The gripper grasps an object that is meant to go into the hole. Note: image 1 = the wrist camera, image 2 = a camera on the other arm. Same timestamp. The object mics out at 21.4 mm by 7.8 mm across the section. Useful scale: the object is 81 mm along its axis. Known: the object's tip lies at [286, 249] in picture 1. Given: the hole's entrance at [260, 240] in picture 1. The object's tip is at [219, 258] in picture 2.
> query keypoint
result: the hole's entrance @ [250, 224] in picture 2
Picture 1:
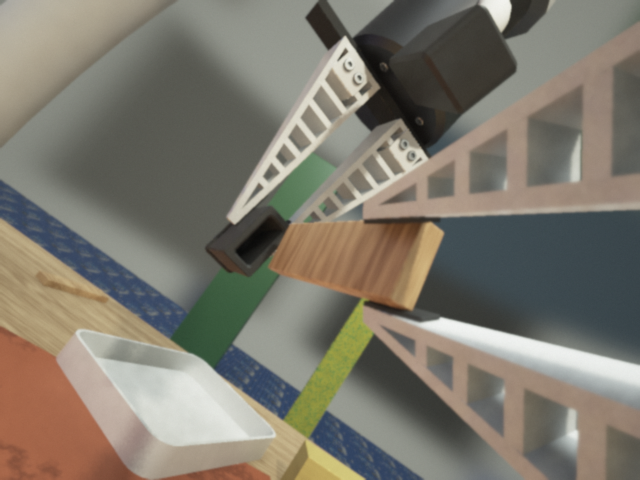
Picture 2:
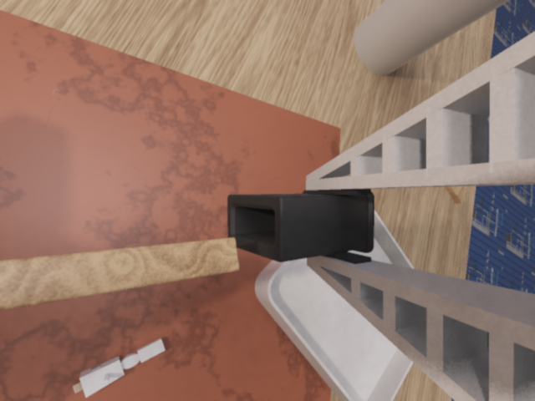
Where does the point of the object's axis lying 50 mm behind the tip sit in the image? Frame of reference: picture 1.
[348, 256]

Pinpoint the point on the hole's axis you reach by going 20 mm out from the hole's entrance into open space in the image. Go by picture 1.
[276, 242]

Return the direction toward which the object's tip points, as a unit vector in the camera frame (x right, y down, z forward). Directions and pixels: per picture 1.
[-0.47, -0.02, 0.88]

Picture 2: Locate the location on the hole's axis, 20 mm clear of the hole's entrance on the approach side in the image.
[181, 229]

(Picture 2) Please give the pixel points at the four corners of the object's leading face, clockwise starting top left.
[203, 249], [235, 236], [240, 270], [206, 276]

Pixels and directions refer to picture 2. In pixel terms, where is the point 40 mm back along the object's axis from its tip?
[25, 285]

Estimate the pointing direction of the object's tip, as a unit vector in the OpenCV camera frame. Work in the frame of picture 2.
[0.83, -0.02, 0.55]

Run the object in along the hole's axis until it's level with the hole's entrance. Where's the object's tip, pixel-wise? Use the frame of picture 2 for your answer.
[256, 253]

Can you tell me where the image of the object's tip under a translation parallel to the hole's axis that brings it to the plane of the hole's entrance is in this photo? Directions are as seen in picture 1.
[277, 248]

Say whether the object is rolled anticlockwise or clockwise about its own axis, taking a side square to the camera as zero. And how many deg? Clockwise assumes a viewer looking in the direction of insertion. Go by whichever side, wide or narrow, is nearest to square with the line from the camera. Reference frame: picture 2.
anticlockwise, 3 degrees

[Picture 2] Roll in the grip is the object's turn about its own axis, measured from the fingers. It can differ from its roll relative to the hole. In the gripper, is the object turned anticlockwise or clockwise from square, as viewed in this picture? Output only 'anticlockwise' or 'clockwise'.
clockwise

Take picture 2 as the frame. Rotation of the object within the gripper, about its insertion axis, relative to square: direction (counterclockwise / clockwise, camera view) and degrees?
clockwise, 29°

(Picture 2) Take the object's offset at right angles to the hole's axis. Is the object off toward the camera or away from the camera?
toward the camera

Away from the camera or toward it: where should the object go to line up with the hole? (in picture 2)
Away from it

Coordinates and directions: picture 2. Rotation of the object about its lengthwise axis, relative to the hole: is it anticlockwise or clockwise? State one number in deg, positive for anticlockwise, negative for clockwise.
17

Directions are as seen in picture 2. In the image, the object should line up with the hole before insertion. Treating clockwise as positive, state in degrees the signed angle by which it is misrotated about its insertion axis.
-17°

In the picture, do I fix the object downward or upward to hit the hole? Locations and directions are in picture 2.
Fix it upward in the picture.

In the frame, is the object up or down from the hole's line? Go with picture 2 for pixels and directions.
It's down from the line in the frame.

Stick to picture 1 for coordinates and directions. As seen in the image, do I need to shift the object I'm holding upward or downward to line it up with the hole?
upward

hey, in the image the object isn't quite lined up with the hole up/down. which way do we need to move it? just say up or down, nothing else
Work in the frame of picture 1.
up
